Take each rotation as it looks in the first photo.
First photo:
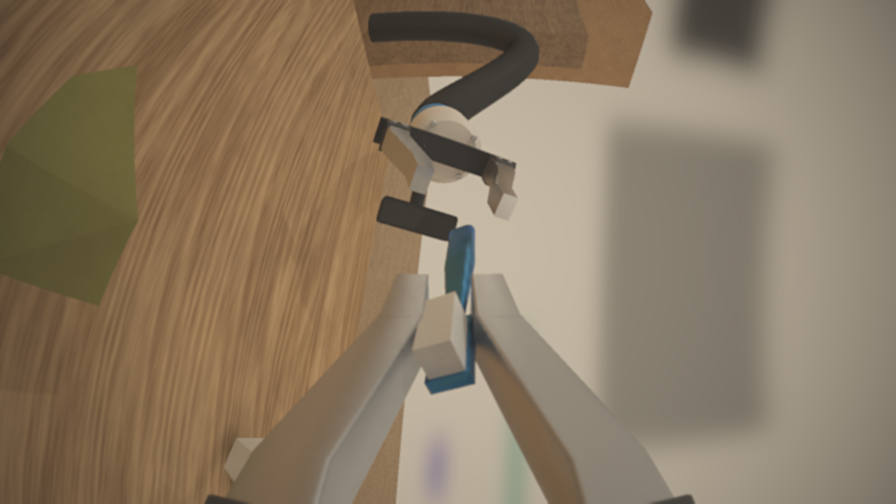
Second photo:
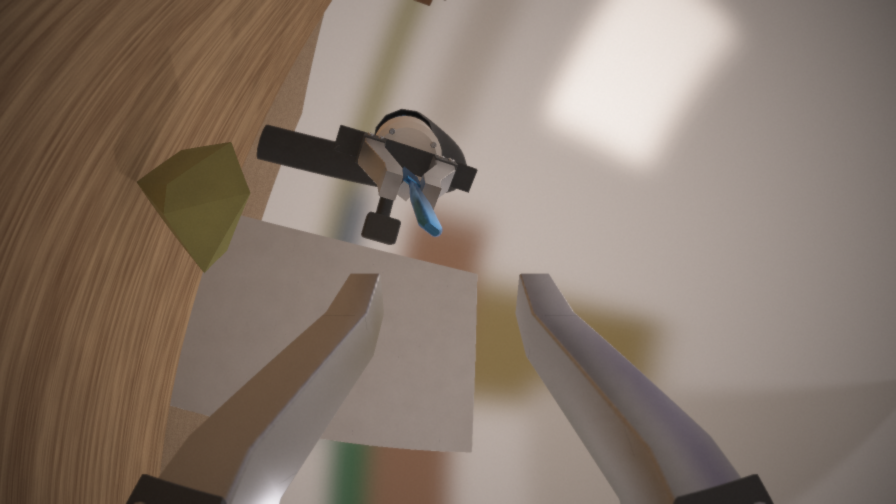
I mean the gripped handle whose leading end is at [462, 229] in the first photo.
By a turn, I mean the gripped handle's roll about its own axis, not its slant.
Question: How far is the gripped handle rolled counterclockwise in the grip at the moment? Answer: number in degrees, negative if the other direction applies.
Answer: +22
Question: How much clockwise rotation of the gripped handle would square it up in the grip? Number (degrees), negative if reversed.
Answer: +22
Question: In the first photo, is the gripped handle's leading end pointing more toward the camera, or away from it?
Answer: away
